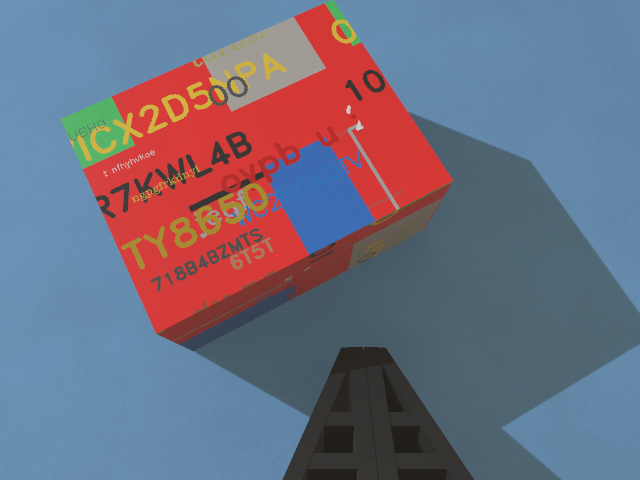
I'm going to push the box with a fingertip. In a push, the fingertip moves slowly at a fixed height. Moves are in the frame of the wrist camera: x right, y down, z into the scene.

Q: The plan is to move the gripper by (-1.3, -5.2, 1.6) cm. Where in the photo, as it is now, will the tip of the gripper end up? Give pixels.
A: (303, 147)

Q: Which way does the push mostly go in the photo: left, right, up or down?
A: up

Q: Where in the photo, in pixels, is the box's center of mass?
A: (261, 180)

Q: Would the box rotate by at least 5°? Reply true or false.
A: true

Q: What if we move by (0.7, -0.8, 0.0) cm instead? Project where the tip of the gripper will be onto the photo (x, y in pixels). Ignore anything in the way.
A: (392, 337)

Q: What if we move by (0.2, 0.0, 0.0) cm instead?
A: (371, 372)

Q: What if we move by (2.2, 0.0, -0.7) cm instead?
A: (472, 380)

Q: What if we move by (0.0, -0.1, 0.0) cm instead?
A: (361, 366)
